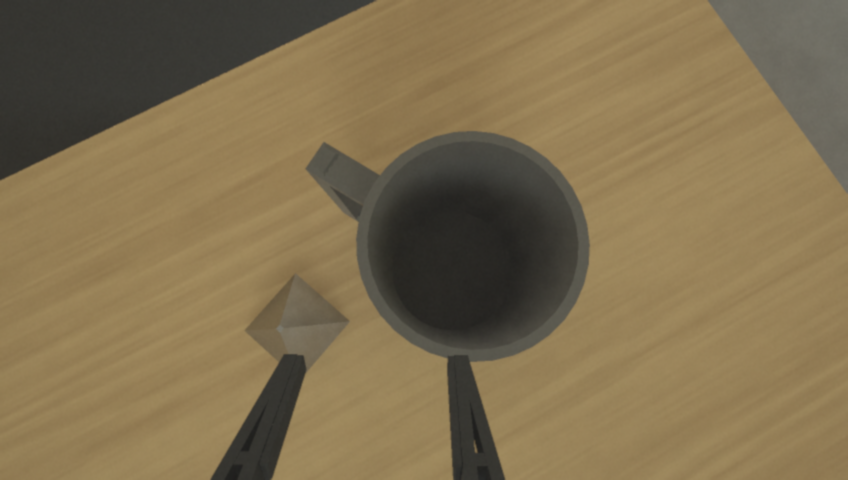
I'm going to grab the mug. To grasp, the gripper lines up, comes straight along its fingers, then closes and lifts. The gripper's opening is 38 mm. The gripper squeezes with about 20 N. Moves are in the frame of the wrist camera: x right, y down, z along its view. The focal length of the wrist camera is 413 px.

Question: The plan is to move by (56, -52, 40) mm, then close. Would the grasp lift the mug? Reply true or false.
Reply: true

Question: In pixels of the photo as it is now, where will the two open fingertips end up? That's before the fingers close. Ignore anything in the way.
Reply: (490, 187) and (594, 187)

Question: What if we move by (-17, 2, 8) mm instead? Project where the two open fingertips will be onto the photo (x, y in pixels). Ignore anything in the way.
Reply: (253, 361) and (385, 361)

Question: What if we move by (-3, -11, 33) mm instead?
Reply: (324, 301) and (433, 302)

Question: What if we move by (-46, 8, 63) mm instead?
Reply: (238, 336) and (328, 337)
